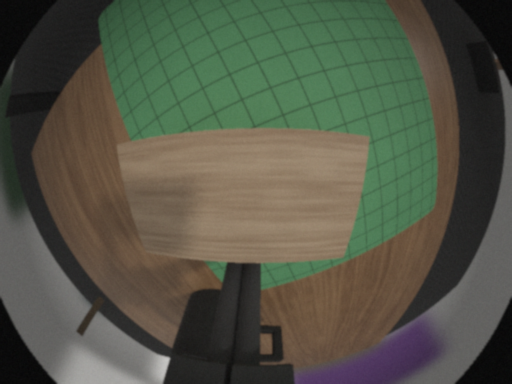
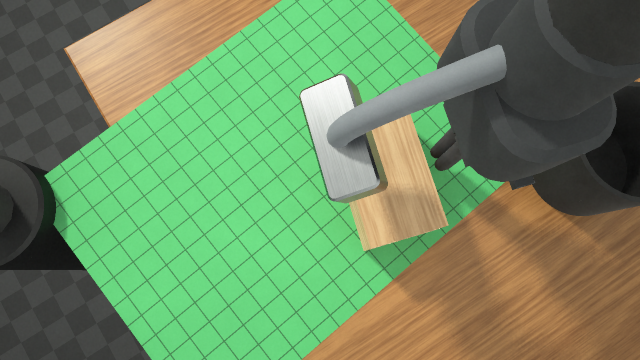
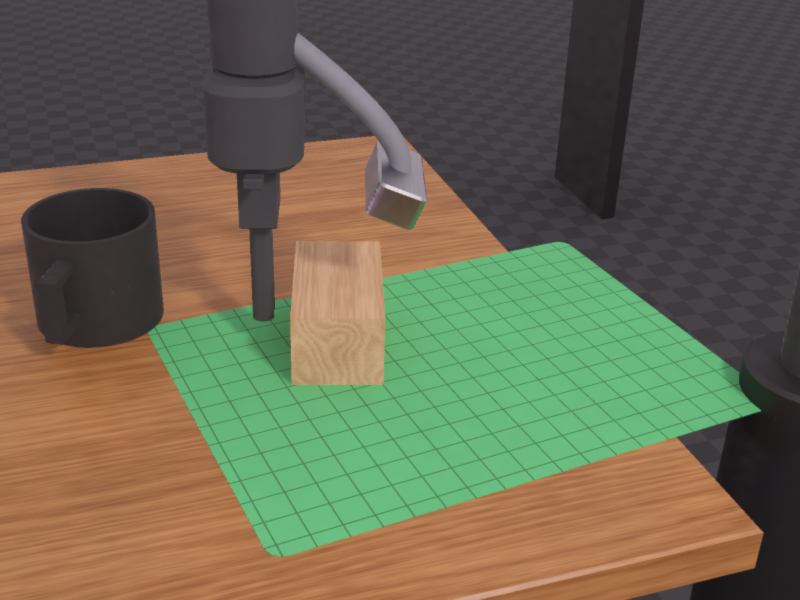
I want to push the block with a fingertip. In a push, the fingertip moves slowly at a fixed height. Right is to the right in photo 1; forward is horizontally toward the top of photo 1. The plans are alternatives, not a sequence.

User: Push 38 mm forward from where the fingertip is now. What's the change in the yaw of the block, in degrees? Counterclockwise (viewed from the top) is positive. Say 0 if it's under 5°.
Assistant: 0

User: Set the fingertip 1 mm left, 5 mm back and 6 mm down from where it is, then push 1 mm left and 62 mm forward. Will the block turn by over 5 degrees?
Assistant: No

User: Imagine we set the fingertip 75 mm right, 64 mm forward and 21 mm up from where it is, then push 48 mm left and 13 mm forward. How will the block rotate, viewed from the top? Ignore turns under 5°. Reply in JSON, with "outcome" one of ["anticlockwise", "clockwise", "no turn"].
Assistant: {"outcome": "anticlockwise"}

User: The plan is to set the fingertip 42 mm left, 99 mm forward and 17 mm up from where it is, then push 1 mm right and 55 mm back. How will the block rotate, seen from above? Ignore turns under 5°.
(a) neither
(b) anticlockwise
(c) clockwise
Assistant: b

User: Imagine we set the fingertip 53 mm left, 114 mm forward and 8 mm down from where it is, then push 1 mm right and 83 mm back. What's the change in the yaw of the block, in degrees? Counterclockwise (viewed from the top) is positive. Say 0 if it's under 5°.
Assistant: 38

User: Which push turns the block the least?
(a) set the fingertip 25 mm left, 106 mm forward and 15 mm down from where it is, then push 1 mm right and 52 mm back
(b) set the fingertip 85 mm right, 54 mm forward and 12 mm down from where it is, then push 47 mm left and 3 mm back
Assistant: (b)

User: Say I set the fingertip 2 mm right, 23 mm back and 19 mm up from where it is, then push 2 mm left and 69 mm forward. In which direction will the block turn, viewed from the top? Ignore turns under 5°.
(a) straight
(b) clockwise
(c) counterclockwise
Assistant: a

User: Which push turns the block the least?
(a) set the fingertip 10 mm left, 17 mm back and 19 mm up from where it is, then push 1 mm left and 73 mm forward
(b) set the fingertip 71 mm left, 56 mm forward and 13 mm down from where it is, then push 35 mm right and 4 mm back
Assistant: (b)

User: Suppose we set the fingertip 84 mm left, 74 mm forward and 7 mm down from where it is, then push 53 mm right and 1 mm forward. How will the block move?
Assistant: It slides, and turns clockwise by about 15° (seen from above).

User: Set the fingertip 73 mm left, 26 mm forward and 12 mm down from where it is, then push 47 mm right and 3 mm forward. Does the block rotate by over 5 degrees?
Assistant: Yes.
